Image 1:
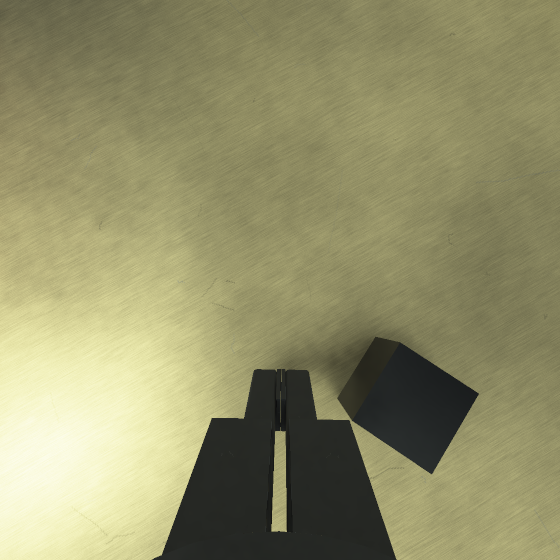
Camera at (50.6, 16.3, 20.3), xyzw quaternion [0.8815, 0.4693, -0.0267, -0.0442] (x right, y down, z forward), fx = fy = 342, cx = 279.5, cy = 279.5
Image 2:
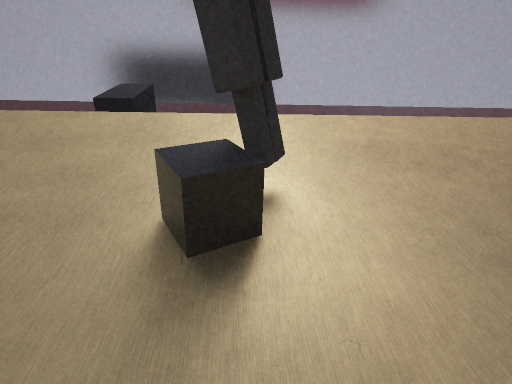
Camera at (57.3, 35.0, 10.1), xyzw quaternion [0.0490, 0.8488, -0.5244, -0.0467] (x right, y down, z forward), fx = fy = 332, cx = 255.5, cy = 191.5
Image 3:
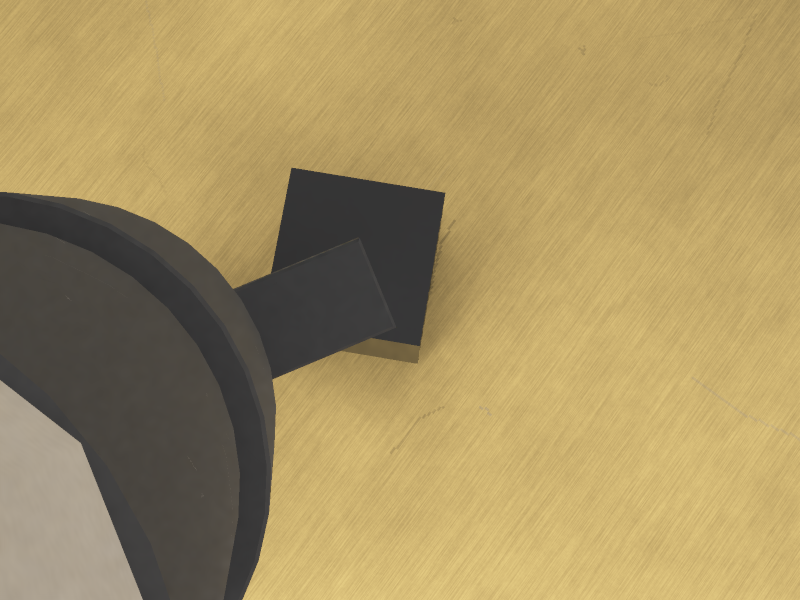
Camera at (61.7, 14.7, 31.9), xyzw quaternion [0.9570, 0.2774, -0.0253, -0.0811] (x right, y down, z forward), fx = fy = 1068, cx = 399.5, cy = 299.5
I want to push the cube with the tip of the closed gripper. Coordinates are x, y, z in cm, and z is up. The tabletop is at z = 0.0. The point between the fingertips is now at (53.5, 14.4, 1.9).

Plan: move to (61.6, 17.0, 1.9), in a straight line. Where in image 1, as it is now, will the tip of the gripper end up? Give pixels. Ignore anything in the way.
(413, 490)

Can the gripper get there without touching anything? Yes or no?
No

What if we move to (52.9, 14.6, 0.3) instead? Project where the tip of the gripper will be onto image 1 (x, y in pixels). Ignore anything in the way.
(279, 365)

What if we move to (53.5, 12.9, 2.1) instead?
(257, 399)
